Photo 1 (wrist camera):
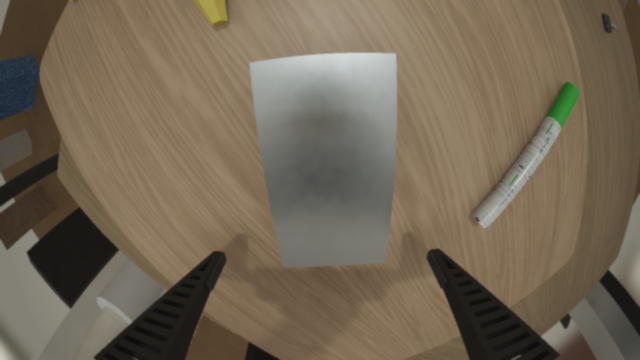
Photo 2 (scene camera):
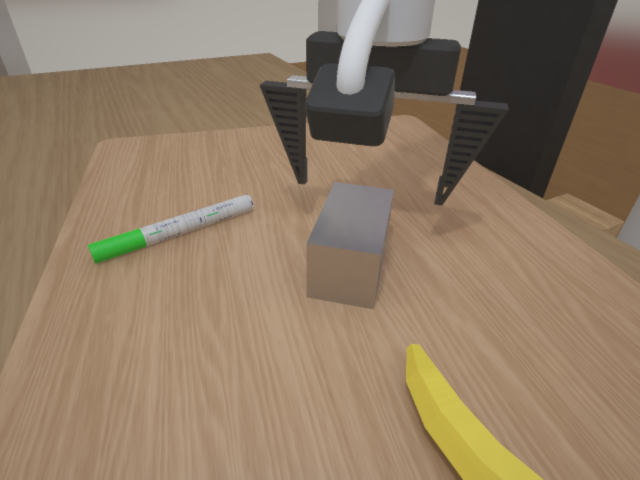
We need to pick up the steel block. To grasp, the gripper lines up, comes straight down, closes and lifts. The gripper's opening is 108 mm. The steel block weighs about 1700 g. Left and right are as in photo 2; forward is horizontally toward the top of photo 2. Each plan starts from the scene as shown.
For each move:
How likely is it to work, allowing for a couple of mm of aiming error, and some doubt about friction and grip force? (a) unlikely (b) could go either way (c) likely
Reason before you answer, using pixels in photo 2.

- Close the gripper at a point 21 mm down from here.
Open fingertips: (306, 204) and (429, 224)
Their height above the table: 20 mm
Way in: clear.
The fingers overlap it by 28 mm from their tips.
They meet a corner or a slope.
That's too steep for friction to hold.
Answer: a

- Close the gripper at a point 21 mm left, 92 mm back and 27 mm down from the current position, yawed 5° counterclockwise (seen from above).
Open fingertips: (271, 281) and (426, 304)
Their height above the table: 14 mm
Way in: clear.
The fingers overlap it by 35 mm from their tips.
They meet a corner or a slope.
That's too steep for friction to hold.
Answer: a
